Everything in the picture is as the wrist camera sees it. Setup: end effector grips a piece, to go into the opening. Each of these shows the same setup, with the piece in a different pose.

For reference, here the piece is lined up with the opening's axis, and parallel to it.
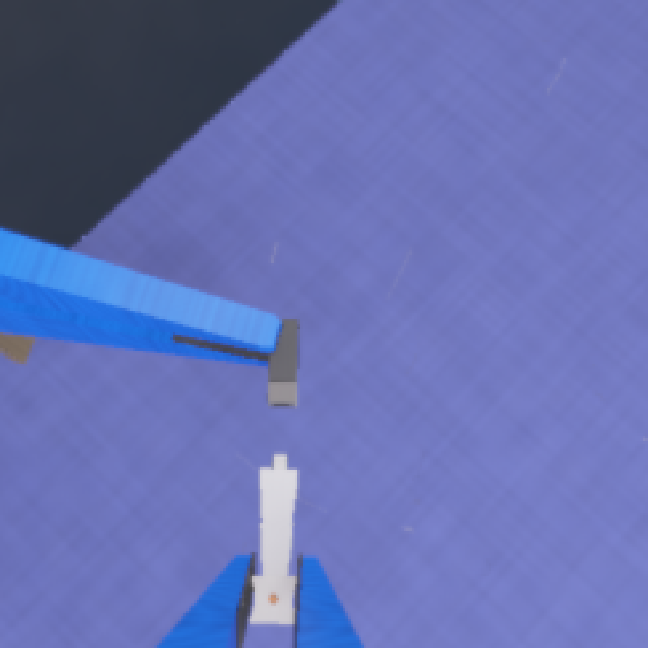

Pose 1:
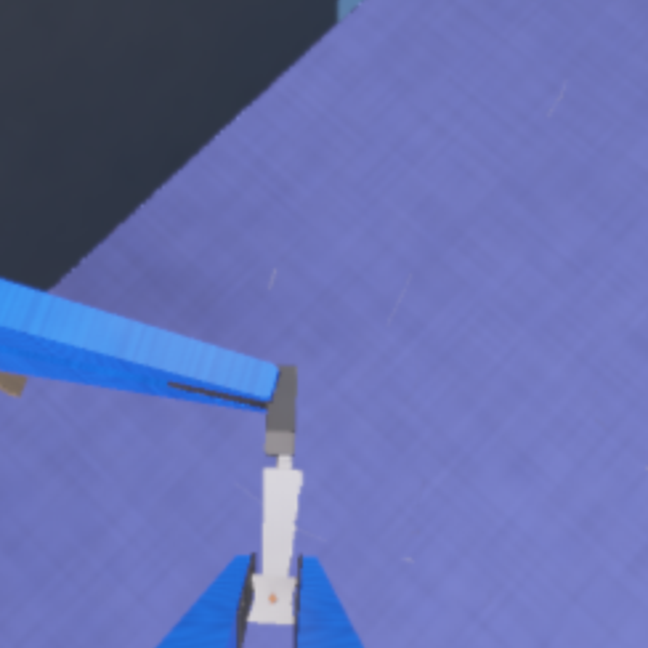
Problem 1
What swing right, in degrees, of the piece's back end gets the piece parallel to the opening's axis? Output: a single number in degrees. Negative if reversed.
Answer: +2
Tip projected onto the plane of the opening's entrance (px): x=285, y=455

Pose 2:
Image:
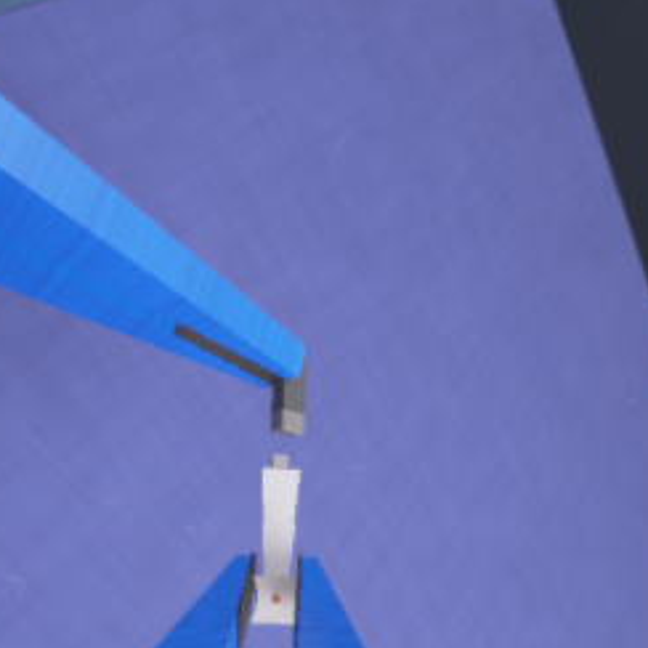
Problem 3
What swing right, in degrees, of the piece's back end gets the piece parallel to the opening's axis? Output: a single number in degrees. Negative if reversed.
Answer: -1
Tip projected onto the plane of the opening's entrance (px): x=281, y=432

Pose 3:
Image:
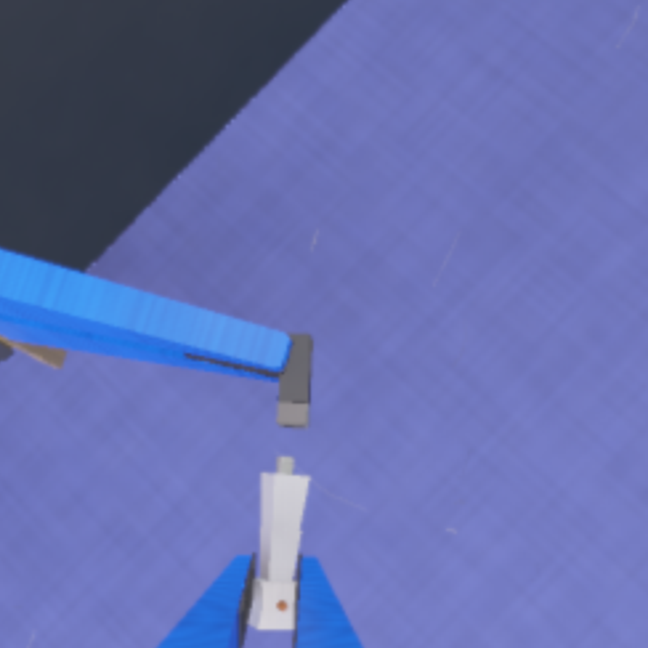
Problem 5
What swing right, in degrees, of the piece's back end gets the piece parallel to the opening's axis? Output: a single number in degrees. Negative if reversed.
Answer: +2
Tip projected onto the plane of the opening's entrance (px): x=288, y=426

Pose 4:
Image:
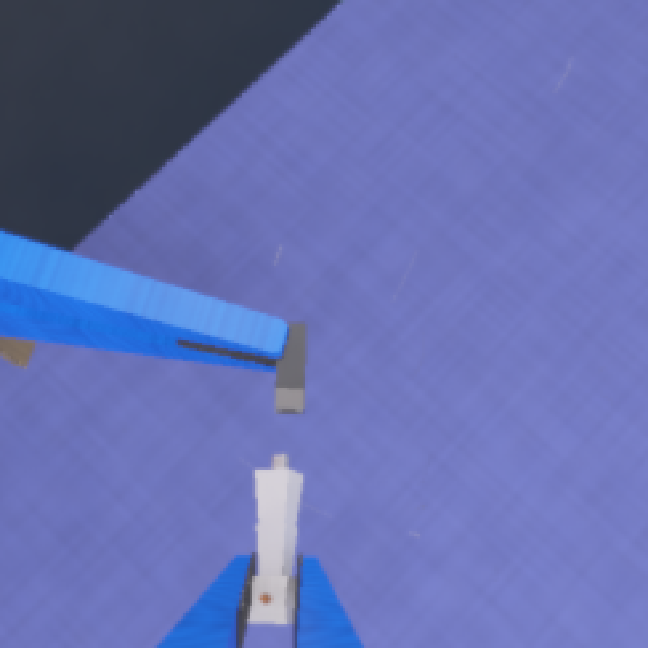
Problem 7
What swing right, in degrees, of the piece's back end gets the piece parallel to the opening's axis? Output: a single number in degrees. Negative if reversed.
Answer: 0
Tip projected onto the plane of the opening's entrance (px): x=281, y=415

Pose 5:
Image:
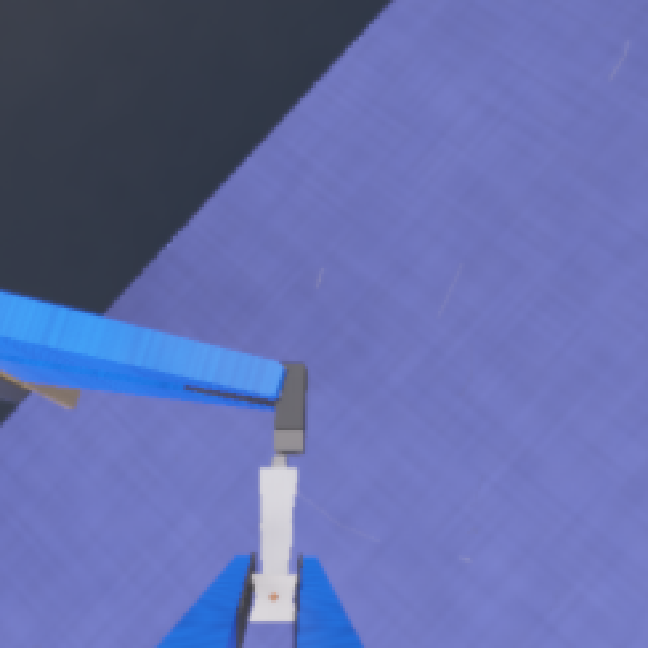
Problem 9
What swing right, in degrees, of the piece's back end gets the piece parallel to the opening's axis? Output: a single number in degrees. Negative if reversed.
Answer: 0
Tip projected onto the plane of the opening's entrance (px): x=279, y=455

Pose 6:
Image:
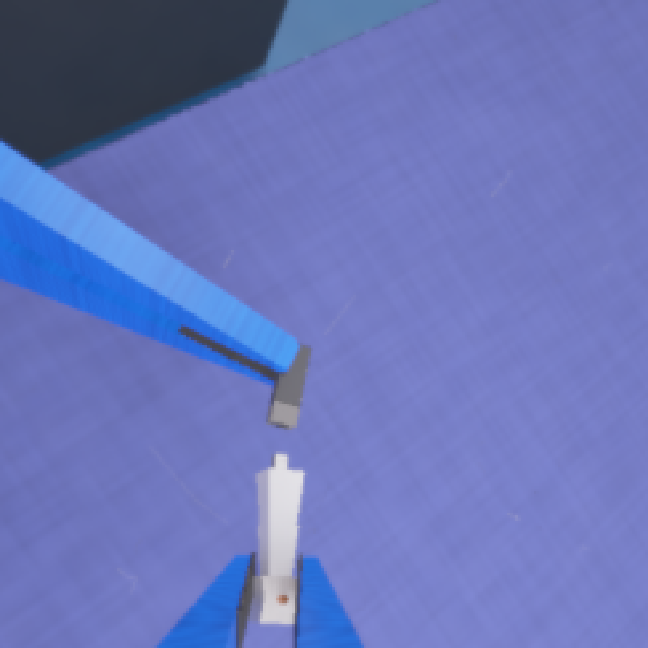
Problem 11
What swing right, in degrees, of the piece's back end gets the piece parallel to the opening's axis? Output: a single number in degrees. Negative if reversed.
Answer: -9
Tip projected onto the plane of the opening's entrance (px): x=287, y=421

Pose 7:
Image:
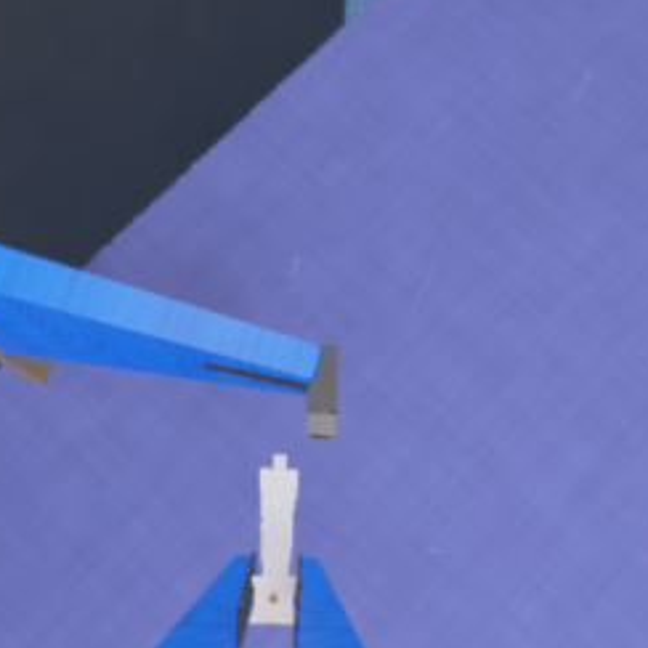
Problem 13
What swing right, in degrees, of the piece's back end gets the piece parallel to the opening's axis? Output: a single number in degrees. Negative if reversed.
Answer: 0
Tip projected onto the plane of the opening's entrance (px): x=280, y=439
